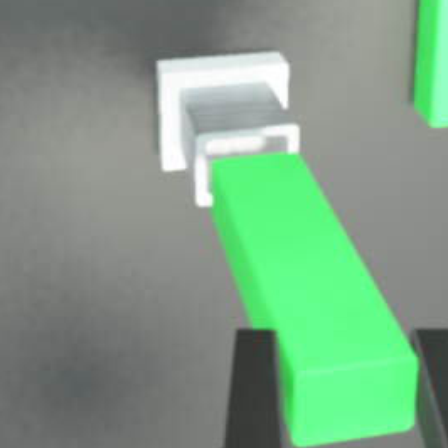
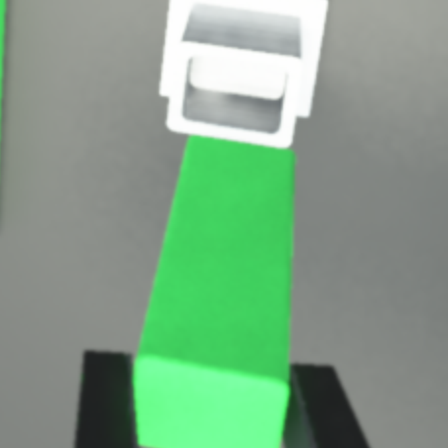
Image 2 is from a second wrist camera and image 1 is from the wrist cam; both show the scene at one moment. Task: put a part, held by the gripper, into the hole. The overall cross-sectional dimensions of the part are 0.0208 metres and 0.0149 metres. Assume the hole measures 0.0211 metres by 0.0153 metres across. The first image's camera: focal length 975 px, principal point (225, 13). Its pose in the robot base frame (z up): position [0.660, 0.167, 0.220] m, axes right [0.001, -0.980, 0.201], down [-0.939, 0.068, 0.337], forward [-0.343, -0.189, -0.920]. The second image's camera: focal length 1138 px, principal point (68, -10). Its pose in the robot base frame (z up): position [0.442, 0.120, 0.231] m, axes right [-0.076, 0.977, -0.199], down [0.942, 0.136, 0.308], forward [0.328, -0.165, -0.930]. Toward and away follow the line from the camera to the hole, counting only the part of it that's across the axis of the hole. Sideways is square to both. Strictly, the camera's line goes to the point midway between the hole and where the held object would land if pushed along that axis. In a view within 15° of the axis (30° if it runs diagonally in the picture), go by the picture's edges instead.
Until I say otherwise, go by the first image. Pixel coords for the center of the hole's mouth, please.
(247, 165)

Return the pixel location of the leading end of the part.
(255, 183)

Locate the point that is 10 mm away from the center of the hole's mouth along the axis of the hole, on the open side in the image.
(256, 185)

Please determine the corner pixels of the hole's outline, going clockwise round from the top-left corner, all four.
(206, 142), (288, 134), (287, 187), (206, 196)

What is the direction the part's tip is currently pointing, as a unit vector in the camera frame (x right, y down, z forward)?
[-0.20, -0.34, 0.92]

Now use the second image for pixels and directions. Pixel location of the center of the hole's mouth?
(233, 95)

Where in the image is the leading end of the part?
(237, 175)

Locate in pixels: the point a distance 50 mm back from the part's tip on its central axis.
(217, 323)

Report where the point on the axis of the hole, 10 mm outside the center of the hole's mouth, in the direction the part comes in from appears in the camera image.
(230, 114)

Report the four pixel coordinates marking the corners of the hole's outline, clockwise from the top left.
(188, 54), (289, 69), (279, 135), (180, 120)

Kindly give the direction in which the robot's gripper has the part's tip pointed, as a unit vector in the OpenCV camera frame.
[0.20, -0.31, 0.93]

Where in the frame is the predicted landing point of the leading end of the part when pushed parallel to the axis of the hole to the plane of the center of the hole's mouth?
(243, 128)

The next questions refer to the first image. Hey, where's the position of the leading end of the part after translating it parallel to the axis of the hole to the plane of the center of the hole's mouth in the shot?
(235, 140)

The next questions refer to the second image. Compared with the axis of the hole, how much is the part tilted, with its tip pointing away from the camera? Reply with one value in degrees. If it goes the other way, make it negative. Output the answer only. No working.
0

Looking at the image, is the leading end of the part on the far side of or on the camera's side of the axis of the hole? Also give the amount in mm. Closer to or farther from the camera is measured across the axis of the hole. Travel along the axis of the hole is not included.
Far side, 7.3 mm

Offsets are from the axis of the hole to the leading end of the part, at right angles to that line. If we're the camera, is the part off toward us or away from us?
away from us

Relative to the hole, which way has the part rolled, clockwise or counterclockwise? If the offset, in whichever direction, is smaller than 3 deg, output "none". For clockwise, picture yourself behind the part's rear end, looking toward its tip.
none

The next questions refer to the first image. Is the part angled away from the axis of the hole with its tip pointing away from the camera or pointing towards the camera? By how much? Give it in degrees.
0 deg
